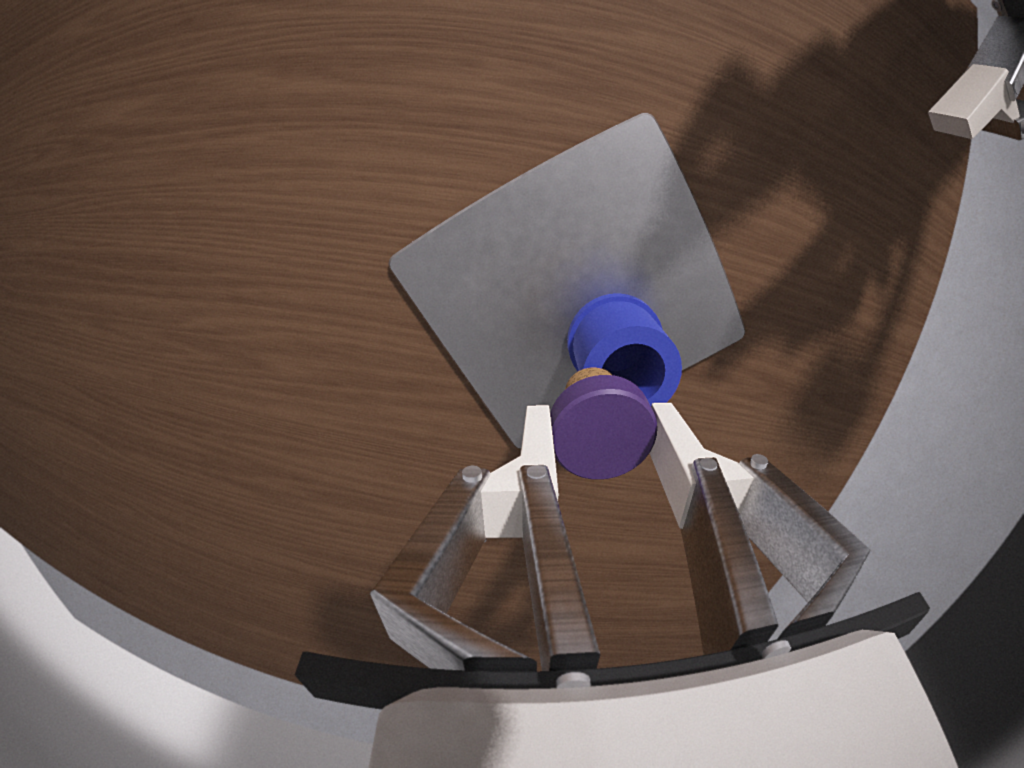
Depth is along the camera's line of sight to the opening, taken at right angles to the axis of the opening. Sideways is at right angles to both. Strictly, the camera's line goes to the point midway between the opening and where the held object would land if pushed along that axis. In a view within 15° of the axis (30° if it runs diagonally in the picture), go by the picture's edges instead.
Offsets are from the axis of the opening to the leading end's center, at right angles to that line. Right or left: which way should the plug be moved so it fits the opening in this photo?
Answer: right

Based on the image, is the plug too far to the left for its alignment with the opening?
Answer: Yes
